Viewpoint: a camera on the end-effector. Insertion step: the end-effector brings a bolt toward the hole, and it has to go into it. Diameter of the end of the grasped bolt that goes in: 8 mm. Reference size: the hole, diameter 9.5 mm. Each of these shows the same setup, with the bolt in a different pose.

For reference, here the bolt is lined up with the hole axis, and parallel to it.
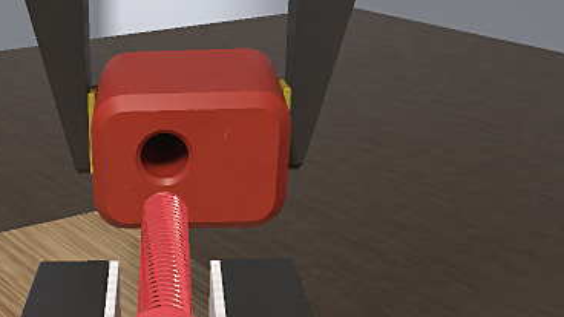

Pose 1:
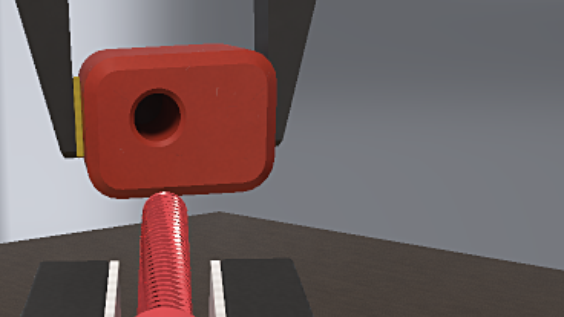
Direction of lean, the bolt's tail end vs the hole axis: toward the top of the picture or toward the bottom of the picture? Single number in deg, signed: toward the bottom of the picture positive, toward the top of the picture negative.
13
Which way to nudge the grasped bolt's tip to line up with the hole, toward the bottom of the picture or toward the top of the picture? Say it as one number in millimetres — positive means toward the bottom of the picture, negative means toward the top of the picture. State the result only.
-12

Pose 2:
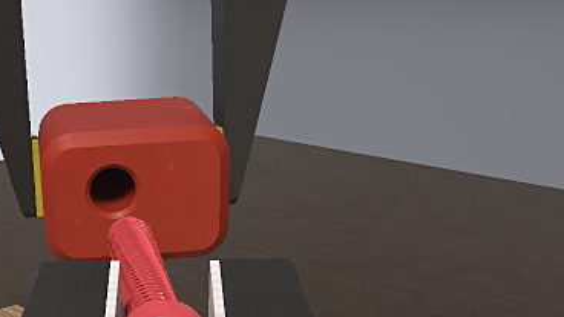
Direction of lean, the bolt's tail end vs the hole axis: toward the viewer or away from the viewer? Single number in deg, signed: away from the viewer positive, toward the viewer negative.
0

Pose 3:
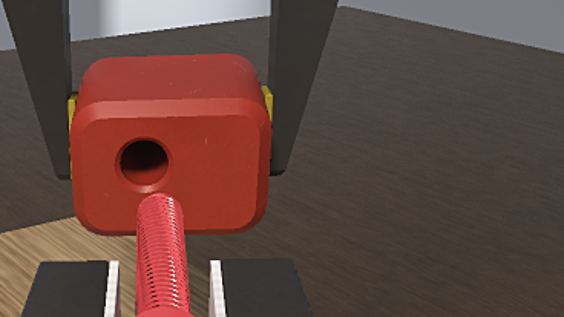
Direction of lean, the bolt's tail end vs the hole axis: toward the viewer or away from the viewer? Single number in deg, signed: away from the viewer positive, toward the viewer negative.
0
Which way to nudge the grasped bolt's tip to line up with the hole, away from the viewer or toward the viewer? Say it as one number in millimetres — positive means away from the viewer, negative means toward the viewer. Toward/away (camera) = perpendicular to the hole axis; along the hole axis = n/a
0

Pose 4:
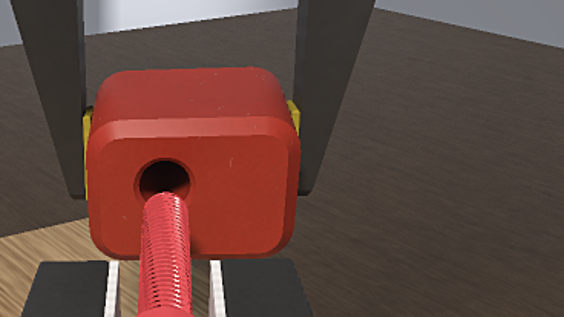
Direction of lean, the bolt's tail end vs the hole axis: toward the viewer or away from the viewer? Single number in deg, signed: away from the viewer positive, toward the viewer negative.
0
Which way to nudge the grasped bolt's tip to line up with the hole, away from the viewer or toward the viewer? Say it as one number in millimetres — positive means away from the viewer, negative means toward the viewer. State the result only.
0

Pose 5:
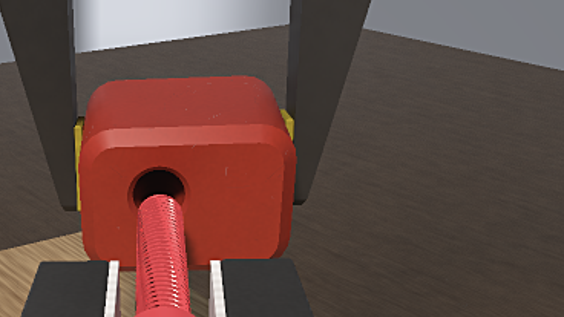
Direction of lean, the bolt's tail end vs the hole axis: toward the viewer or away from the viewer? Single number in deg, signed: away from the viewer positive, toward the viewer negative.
0
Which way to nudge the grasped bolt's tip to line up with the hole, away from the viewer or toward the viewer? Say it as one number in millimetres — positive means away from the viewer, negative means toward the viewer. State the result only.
0

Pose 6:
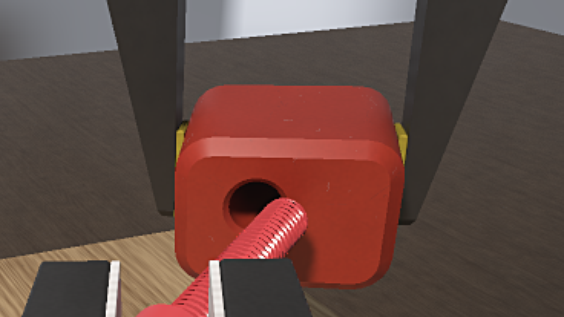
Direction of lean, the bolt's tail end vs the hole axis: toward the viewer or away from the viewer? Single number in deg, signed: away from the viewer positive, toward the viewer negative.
1
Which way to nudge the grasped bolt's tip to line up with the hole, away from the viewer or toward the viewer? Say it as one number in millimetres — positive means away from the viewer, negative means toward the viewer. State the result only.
1

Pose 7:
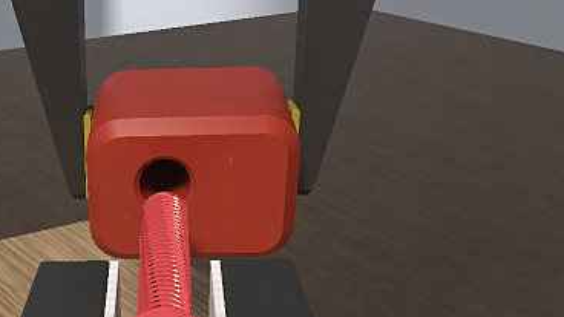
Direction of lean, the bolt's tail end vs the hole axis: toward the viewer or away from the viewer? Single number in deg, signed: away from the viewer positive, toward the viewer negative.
0
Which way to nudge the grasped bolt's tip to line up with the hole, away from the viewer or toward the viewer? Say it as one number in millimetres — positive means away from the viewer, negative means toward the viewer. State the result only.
0
